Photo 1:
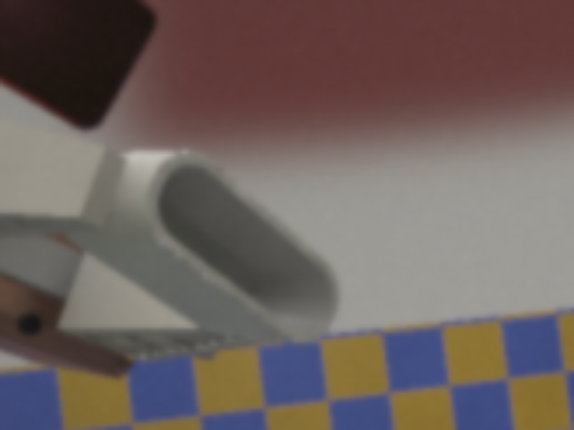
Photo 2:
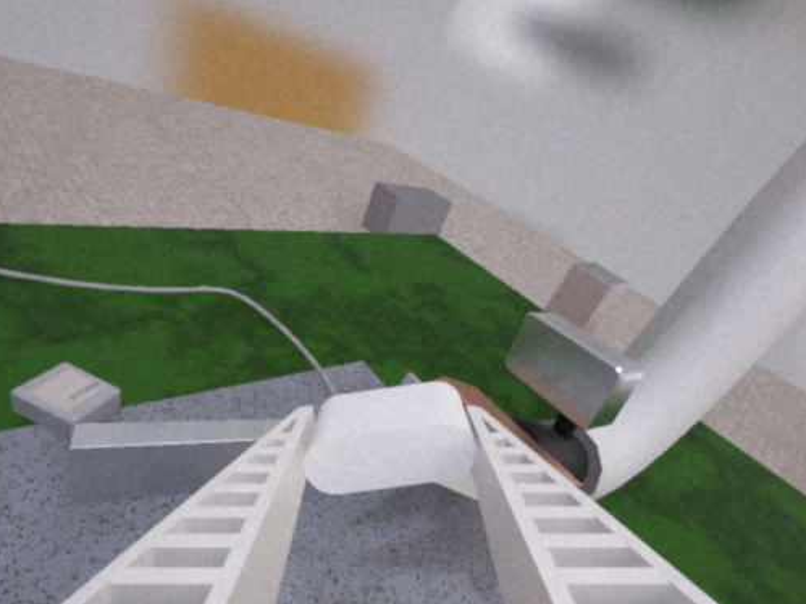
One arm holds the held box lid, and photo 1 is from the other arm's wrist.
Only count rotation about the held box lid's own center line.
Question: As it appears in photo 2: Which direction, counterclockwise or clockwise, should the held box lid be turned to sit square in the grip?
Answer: Clockwise

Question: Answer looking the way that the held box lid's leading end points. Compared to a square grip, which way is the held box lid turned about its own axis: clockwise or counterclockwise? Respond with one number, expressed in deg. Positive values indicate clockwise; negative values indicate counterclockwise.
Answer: -9

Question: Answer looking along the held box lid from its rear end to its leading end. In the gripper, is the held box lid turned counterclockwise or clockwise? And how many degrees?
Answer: 9° counterclockwise

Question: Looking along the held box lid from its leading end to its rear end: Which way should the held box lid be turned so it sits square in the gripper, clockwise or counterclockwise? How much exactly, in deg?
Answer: 9° counterclockwise
